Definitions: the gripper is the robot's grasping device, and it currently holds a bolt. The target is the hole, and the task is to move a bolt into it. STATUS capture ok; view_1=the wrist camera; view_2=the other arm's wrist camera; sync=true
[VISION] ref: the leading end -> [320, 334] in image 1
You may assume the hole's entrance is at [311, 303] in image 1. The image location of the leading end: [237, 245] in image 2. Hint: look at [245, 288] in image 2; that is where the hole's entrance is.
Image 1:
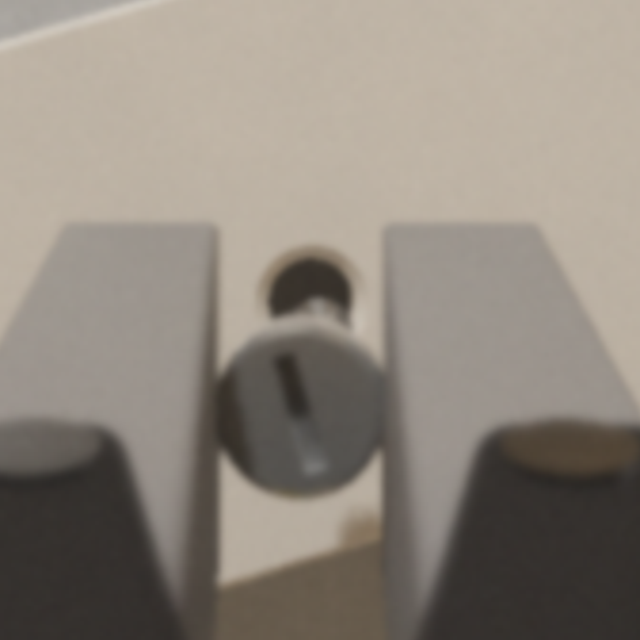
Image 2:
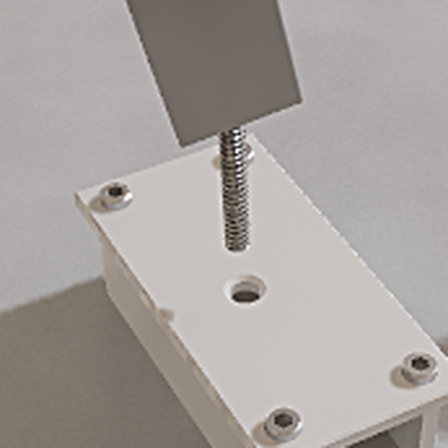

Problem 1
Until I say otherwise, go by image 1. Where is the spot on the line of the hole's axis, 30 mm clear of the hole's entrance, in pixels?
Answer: [343, 363]
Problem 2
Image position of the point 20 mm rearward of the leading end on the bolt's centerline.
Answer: [308, 377]
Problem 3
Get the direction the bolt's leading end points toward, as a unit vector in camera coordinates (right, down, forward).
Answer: [0.03, 0.07, 1.00]
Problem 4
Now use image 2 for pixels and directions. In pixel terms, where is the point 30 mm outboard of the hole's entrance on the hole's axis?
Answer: [239, 113]
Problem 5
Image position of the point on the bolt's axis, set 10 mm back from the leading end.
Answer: [234, 185]
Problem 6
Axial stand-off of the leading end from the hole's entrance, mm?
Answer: 8.4 mm
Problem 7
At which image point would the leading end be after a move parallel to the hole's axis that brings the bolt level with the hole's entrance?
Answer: [239, 289]
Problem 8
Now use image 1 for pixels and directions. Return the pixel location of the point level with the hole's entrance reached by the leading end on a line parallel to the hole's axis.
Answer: [312, 318]
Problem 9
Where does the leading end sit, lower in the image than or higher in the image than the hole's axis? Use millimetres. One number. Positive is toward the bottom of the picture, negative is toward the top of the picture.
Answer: 0.9
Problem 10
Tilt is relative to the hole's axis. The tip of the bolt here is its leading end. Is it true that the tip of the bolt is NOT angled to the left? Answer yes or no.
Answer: yes
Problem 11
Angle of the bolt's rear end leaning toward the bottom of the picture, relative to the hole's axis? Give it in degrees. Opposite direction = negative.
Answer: -0.2
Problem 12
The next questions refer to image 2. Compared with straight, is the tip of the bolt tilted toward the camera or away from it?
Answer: The tip is tilted 4.5° toward the camera.
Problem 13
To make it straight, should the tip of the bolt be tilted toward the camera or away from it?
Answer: The tip should be tilted 4.5° away from the camera.
